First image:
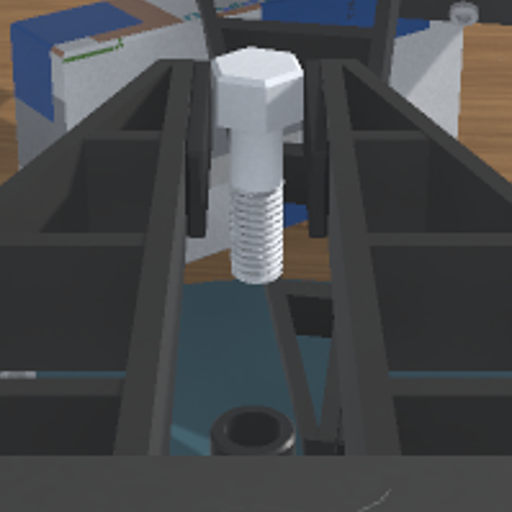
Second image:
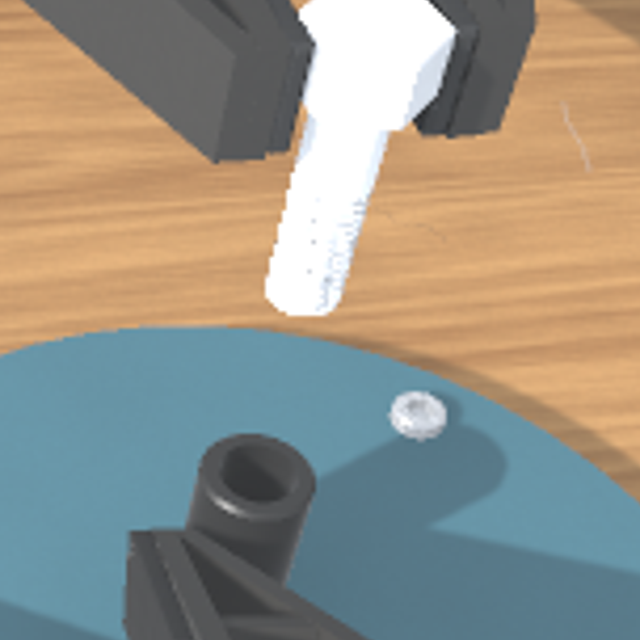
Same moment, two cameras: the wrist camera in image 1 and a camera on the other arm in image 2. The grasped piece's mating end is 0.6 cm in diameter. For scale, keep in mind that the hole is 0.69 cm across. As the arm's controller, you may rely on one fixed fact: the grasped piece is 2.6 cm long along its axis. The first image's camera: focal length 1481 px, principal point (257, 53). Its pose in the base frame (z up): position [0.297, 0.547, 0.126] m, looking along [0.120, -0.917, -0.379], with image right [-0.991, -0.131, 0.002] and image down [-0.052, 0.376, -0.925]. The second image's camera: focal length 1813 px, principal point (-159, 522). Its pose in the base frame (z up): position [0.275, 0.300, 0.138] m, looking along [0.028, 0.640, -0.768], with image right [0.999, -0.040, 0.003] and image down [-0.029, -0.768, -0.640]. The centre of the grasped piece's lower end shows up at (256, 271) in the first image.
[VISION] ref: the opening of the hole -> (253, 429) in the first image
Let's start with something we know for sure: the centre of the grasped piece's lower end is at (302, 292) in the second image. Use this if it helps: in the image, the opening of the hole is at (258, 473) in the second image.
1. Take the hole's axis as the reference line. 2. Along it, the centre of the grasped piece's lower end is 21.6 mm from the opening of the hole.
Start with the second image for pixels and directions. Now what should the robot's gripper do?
It's lined up and straight, so guide it straight in.
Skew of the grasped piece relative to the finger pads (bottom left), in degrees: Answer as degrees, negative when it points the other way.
0
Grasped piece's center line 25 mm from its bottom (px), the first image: (256, 67)
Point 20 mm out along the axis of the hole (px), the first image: (253, 283)
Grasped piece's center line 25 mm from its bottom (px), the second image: (376, 21)
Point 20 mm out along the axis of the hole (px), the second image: (303, 306)
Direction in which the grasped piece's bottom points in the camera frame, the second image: [-0.01, 0.64, 0.77]
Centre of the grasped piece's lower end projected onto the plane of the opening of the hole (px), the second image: (253, 473)
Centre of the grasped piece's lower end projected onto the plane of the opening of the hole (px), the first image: (256, 428)
